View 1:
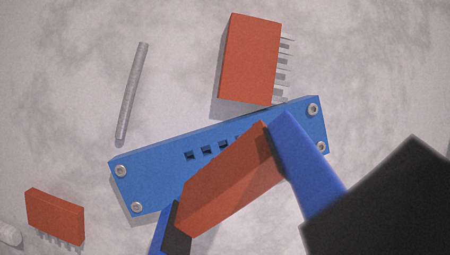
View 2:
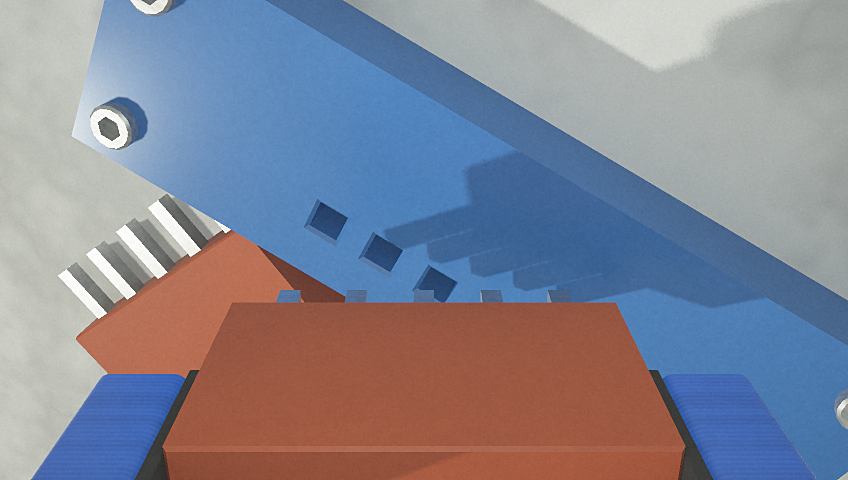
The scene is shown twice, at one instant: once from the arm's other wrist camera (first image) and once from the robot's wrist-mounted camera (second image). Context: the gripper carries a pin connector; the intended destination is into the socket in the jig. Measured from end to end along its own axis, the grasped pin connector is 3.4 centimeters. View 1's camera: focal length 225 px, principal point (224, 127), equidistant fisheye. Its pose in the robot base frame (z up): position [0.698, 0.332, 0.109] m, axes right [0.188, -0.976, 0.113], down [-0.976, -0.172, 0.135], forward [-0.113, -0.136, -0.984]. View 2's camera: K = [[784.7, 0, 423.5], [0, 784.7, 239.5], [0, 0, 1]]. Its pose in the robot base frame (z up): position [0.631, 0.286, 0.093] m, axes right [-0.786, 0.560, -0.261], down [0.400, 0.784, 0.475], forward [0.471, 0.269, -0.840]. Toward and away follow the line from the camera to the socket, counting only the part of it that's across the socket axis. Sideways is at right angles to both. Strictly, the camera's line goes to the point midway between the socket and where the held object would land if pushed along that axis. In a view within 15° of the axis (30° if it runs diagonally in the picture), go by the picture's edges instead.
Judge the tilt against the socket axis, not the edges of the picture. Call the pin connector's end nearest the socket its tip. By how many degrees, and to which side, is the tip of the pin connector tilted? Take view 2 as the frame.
11.6° to the left
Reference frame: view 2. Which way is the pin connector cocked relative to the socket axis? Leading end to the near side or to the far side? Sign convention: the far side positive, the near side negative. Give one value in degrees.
11.7
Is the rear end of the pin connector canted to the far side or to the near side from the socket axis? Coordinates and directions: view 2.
Near side
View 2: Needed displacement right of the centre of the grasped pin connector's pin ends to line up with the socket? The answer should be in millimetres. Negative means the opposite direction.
1
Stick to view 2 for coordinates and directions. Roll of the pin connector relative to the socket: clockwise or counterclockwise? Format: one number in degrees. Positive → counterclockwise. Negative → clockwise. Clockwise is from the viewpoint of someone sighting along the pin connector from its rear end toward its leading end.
27.7
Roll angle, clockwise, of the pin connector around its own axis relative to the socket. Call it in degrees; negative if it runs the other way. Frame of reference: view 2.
-27.7
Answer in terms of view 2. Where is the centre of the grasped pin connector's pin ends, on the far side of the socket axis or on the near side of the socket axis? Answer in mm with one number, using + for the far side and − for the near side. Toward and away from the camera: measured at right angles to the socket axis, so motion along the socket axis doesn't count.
-1
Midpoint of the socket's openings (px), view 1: (223, 145)
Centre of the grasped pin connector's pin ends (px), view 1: (227, 149)
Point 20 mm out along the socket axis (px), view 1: (229, 157)
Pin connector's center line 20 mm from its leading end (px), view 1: (227, 176)
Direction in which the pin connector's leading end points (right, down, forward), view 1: [0.00, -0.39, 0.92]
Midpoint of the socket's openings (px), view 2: (436, 287)
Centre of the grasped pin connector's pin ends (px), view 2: (423, 299)
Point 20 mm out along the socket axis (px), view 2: (389, 388)
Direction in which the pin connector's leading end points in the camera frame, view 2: [0.00, -0.39, 0.92]
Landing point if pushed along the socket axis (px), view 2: (433, 278)
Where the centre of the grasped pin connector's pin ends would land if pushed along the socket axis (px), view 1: (225, 146)
